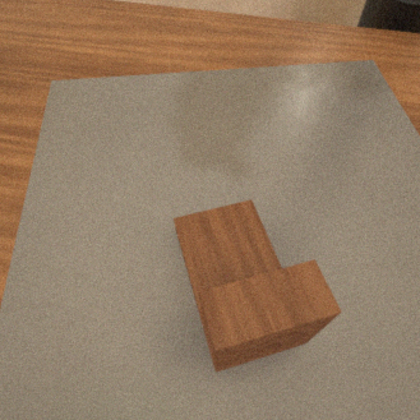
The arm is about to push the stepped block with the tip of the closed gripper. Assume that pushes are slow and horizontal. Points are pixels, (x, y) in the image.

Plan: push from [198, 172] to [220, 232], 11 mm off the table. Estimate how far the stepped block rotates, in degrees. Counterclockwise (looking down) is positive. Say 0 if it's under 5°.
0
